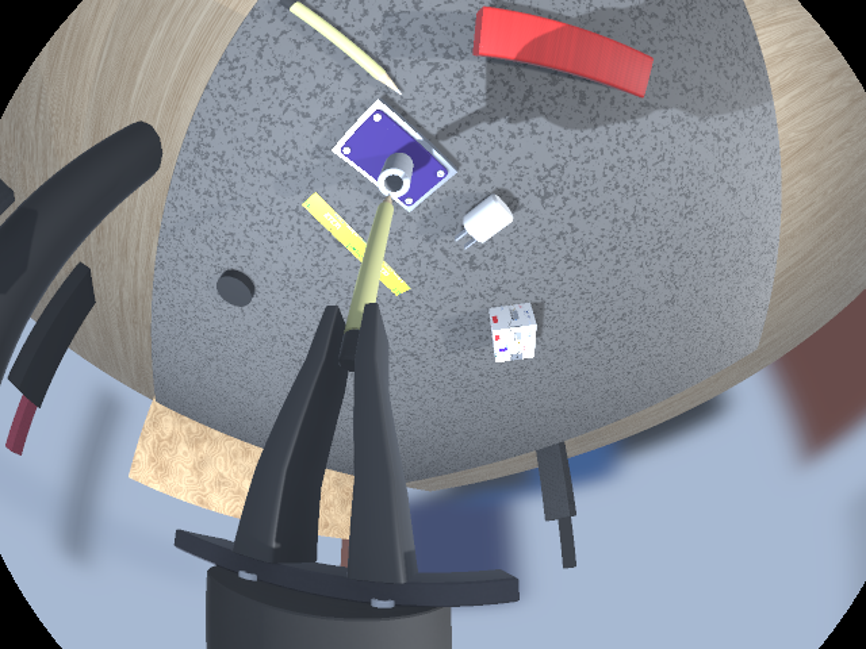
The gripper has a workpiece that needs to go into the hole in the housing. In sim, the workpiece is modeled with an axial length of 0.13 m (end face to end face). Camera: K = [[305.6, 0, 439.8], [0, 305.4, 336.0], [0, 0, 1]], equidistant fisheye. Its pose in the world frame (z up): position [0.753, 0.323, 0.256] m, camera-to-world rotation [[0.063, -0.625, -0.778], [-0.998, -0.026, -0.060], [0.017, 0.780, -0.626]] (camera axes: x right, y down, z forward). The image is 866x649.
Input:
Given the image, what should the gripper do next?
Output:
It's lined up and straight, so guide it straight in.
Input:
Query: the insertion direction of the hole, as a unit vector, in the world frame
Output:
[0.00, 0.00, -1.00]
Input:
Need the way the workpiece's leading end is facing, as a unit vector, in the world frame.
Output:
[0.01, 0.00, -1.00]
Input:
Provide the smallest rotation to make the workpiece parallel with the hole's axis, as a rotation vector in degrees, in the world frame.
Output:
[0, 0, 0]
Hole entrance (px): (393, 183)
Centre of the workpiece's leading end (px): (389, 193)
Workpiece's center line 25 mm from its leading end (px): (384, 211)
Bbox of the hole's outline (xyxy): [384, 174, 403, 191]
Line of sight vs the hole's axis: 23°
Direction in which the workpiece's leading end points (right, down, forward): [-0.02, -0.78, 0.62]
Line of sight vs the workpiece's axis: 26°
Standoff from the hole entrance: 16.8 mm
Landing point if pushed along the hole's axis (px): (392, 184)
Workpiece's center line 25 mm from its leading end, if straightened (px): (384, 211)
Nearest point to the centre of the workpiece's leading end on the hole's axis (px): (390, 193)
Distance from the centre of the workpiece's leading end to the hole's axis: 0.9 mm
